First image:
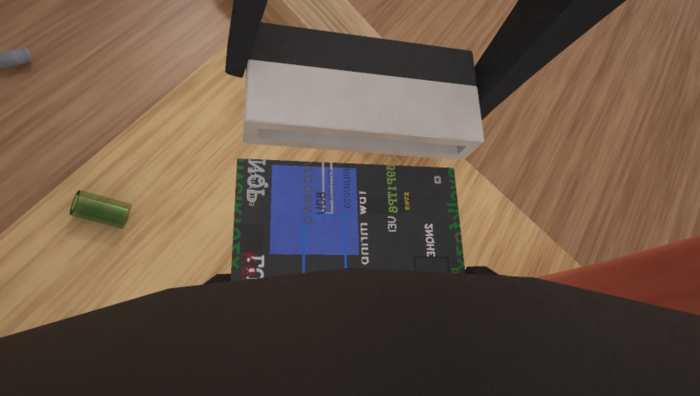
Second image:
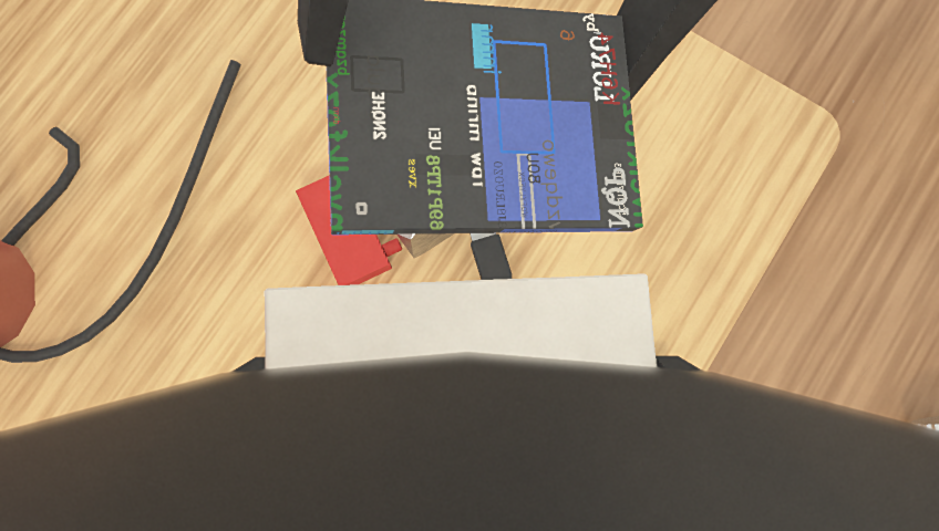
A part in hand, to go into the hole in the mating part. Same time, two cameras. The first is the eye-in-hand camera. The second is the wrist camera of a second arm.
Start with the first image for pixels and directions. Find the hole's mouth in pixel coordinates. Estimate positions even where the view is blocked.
(365, 142)

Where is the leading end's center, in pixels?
(348, 166)

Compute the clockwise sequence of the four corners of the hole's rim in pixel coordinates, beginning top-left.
(258, 128), (466, 146), (457, 154), (257, 138)

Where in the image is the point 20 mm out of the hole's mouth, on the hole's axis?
(368, 207)

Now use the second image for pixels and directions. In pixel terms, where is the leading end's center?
(494, 231)

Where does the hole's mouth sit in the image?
(460, 285)

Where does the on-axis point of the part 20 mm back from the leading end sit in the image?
(487, 129)

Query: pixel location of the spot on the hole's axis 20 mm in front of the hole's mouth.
(454, 183)

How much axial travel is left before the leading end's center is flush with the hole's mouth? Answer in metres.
0.010 m

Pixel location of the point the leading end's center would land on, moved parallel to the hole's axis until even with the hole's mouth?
(497, 281)

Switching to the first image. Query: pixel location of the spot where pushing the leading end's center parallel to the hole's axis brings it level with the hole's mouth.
(347, 134)

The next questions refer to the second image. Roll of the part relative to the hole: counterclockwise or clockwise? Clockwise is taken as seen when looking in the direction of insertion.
counterclockwise

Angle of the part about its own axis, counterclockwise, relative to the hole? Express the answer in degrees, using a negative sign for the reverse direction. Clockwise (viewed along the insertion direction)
4

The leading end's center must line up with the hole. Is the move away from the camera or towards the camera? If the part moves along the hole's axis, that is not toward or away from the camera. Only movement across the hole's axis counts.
away

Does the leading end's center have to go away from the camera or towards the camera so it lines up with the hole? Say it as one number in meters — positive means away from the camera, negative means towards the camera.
0.003

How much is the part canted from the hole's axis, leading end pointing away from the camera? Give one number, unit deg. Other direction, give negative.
0

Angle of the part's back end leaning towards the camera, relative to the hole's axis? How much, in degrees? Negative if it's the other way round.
0

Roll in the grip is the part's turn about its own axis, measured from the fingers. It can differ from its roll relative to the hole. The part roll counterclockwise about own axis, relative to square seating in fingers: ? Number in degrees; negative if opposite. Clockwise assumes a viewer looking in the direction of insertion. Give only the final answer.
-11

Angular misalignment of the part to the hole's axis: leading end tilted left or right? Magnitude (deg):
0 degrees
